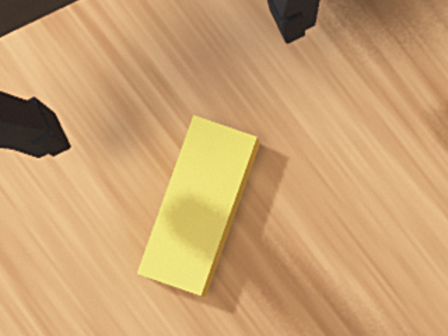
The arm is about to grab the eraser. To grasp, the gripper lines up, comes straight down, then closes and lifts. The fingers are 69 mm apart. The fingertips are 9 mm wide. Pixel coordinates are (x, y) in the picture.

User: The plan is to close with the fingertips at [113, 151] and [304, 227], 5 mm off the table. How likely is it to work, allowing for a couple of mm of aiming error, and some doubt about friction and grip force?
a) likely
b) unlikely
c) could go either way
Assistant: a
